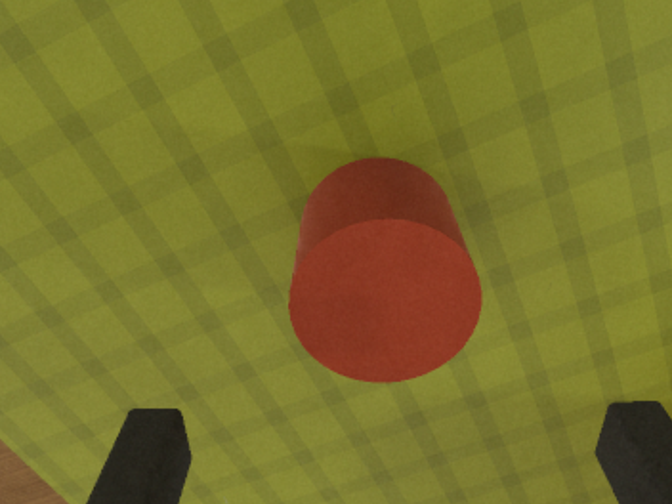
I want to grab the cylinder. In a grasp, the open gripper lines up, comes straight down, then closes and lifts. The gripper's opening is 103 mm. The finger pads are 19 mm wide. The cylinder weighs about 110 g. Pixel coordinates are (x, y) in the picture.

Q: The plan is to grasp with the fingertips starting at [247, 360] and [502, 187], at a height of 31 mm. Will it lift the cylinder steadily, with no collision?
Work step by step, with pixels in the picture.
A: Way in: clear.
The fingers overlap it by 21 mm from their tips.
Width at the pads: 55 mm
Once gripped, the pads press on it head-on.
Weight: about 110 g
Center of mass: [380, 265], 1 mm horizontally from the middle of where it's gripped
The pads can hold that.
Answer: Yes.
